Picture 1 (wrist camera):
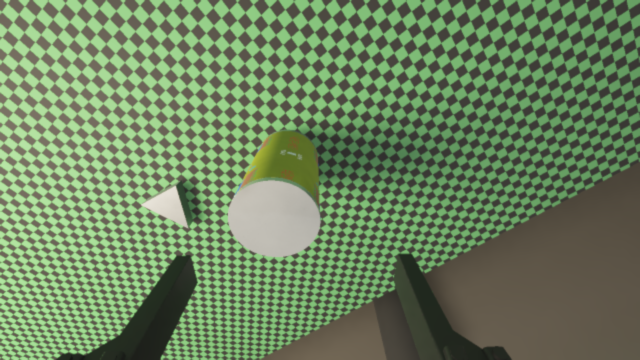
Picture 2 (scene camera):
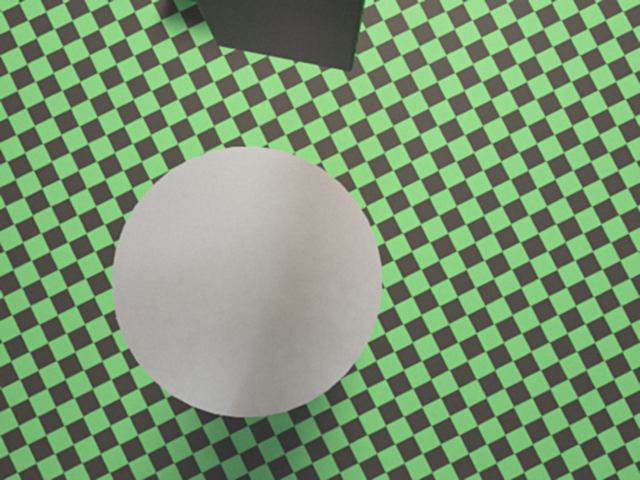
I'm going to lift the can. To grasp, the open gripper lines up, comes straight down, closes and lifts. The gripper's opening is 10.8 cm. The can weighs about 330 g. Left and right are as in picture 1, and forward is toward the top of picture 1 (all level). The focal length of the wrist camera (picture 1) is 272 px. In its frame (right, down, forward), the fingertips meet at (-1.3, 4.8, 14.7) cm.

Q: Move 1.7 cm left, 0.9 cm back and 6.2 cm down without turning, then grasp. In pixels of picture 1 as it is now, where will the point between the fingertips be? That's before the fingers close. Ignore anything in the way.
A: (278, 217)

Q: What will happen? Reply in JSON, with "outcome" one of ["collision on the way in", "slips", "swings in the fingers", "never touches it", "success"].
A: {"outcome": "success"}

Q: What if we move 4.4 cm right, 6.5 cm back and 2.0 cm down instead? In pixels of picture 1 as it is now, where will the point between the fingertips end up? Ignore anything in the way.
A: (362, 315)

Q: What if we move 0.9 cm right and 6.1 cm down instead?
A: (313, 207)
